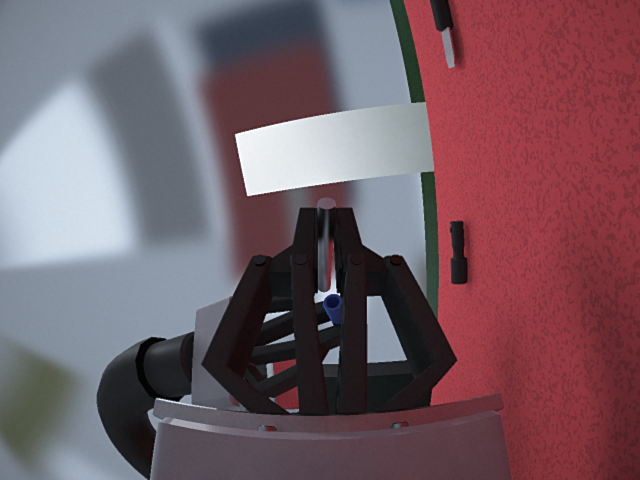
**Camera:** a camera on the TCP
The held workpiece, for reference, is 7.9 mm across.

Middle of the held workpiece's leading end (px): (323, 286)
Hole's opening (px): (332, 302)
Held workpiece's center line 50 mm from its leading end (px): (326, 222)
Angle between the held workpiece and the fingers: 90°
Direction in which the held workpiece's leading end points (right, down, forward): [-0.01, 0.70, 0.72]
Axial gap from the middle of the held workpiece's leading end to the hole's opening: 18.6 mm
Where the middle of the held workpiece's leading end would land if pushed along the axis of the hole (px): (330, 301)
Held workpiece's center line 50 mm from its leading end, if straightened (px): (298, 230)

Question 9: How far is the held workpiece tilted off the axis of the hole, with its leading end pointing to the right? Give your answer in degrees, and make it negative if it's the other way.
-15

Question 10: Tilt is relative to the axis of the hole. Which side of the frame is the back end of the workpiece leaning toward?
Right

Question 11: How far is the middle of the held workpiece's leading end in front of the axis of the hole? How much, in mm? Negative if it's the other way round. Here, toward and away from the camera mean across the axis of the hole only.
-1.3
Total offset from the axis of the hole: 1.7 mm
